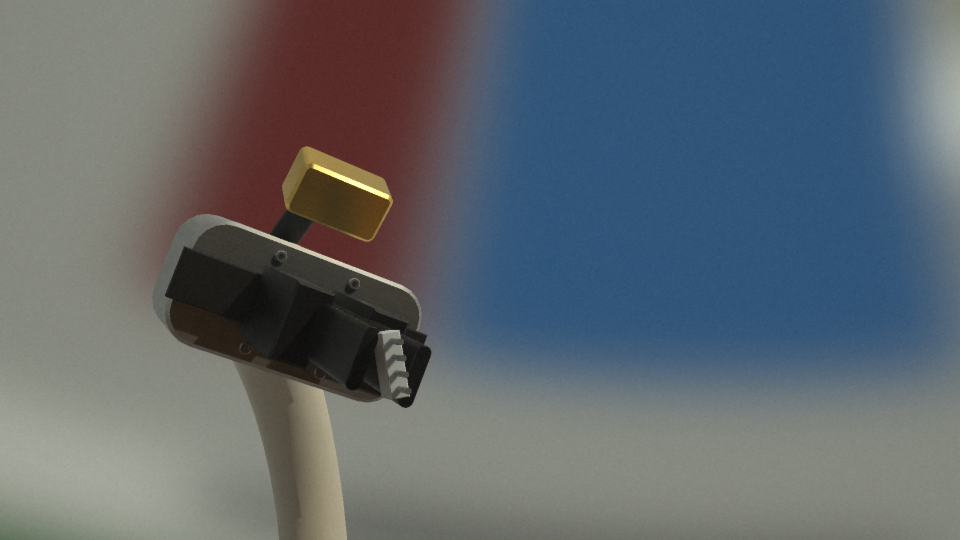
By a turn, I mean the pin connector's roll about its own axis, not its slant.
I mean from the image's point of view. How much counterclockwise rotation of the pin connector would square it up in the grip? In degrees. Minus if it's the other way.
-28
